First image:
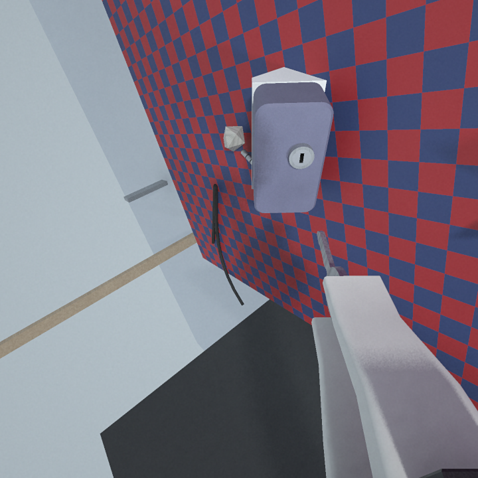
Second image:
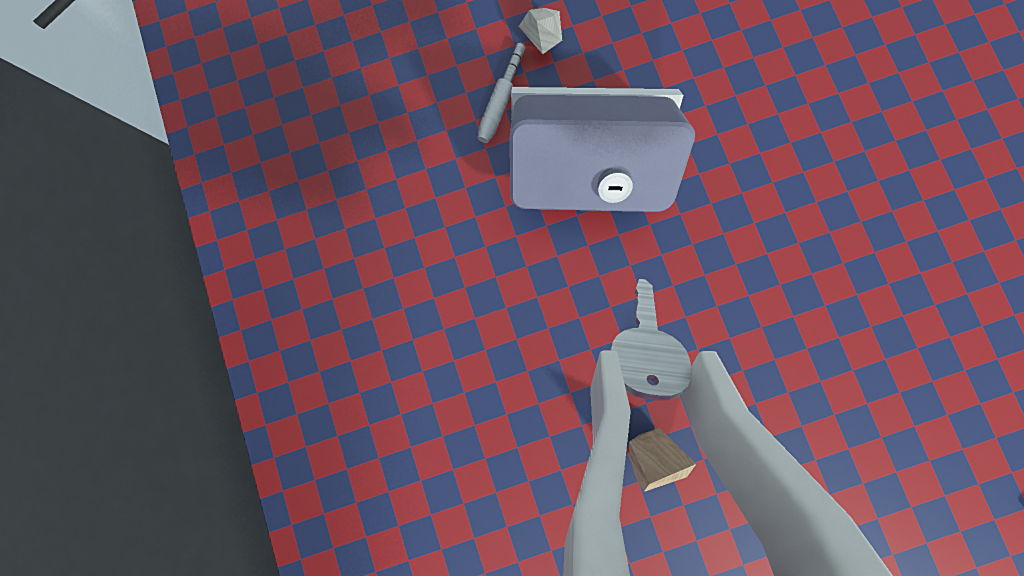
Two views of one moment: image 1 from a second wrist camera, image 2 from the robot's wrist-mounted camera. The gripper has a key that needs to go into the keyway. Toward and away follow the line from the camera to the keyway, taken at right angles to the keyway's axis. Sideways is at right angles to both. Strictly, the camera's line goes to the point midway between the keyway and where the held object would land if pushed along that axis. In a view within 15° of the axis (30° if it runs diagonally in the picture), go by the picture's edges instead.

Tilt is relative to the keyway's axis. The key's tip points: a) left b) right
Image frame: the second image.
b

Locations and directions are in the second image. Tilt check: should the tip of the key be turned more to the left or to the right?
left

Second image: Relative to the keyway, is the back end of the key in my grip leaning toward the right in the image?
No
